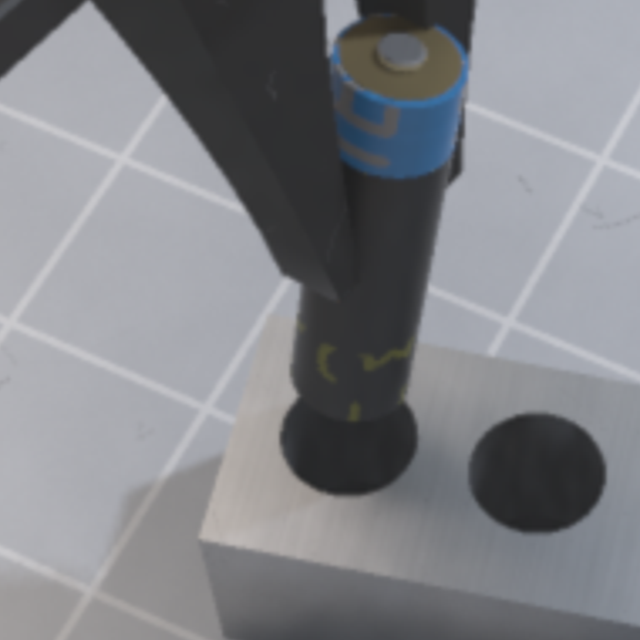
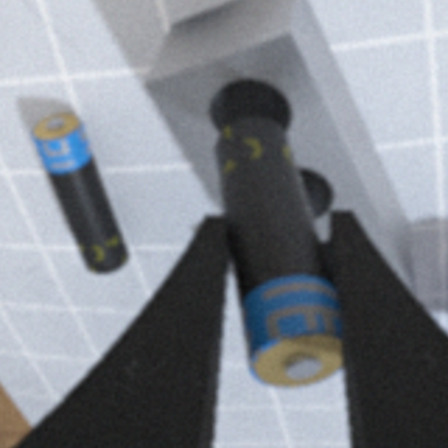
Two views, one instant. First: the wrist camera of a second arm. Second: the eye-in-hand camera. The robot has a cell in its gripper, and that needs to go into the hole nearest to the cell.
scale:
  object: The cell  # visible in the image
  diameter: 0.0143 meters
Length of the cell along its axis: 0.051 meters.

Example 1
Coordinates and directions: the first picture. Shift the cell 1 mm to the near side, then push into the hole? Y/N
No. Swing the cell's rear end 10 degrees left and 10 degrees to the near side, pivoting on its tip. Then make that move, and slide it straight in.
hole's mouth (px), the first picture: (349, 436)
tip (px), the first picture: (349, 378)
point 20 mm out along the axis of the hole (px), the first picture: (339, 351)
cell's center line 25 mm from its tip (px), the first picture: (373, 229)
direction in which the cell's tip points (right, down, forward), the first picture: [-0.19, 0.58, 0.79]
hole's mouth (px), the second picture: (250, 114)
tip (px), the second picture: (251, 146)
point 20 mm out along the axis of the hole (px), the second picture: (238, 175)
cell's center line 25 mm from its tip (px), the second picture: (272, 238)
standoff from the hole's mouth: 12 mm
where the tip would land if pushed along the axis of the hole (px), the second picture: (257, 113)
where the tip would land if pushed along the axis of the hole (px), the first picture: (354, 426)
